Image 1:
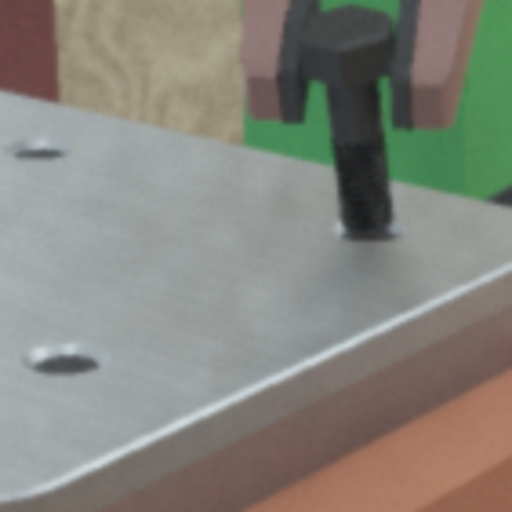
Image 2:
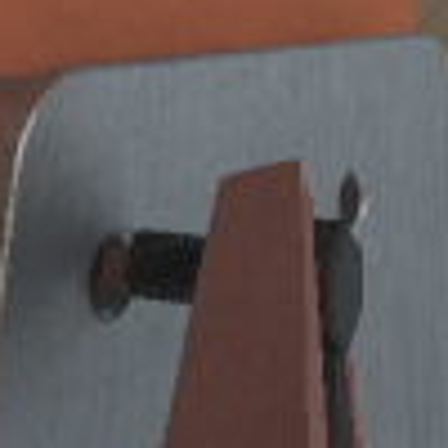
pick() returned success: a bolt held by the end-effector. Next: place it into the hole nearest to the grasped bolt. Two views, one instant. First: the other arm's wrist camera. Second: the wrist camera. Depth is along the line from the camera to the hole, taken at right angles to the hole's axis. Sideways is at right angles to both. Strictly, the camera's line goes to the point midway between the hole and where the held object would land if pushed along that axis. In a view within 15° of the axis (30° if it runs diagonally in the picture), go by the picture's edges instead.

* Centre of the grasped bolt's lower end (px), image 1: (367, 222)
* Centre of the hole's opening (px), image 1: (369, 230)
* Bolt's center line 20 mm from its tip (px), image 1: (348, 57)
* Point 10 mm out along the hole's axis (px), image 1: (369, 142)
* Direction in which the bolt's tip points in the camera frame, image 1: [0.09, 0.82, 0.57]
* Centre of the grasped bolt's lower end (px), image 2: (136, 262)
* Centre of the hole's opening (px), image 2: (114, 273)
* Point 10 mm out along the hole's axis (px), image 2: (189, 293)
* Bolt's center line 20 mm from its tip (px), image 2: (313, 283)
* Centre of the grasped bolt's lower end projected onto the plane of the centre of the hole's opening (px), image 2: (125, 259)
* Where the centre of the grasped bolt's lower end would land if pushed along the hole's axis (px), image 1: (367, 235)
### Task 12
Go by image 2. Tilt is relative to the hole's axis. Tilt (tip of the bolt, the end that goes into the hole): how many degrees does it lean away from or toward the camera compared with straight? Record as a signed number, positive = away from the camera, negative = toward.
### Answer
-12°
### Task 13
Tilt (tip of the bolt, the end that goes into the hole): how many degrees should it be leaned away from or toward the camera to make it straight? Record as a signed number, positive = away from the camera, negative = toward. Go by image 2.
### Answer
12°
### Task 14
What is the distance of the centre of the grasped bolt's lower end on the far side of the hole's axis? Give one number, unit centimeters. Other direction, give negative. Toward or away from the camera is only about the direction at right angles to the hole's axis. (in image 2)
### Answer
0.13
